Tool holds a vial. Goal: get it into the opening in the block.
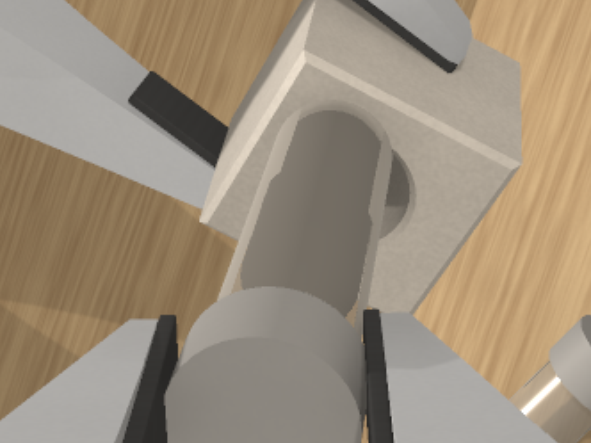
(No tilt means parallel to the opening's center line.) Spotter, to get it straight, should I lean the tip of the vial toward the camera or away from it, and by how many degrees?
Toward the camera, 8°
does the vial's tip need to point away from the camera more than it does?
no
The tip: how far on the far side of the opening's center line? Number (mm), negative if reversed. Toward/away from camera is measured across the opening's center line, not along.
-7.5
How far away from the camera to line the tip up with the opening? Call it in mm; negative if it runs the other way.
+7.5
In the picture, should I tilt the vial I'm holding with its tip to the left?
Yes
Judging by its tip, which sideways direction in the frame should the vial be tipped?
Left
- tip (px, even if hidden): (333, 152)
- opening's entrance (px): (340, 194)
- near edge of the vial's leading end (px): (342, 103)
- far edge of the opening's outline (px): (329, 250)
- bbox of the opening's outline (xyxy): [271, 134, 408, 251]
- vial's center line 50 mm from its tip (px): (287, 327)
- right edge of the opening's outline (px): (408, 206)
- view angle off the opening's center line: 33°
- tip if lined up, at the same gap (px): (339, 198)
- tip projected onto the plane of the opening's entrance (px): (334, 147)
